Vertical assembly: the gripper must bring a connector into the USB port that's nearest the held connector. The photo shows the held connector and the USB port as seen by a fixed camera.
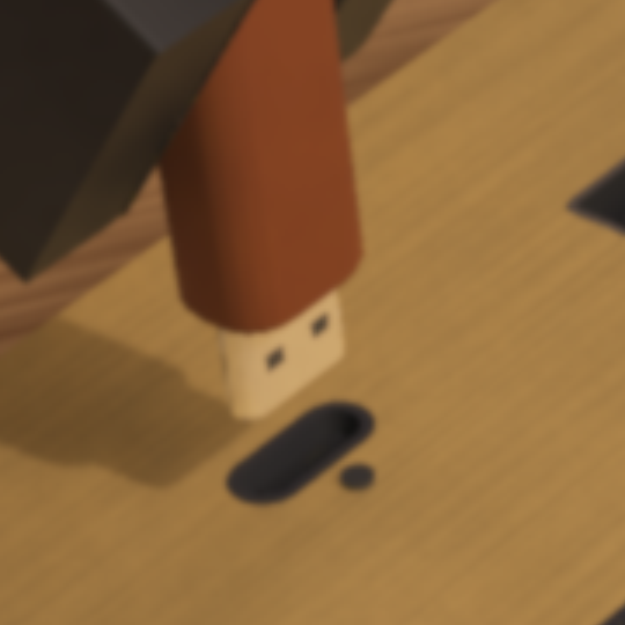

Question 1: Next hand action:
Move the connector 3.5 mm away from the camera. Then push it straight in.
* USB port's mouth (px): [301, 452]
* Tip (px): [287, 382]
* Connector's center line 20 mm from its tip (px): [244, 80]
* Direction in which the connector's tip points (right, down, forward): [0.04, 0.74, 0.67]
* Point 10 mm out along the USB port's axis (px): [281, 311]
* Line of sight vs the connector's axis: 53°
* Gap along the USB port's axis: 7.8 mm
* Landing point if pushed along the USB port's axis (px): [302, 491]
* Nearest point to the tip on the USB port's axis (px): [285, 343]
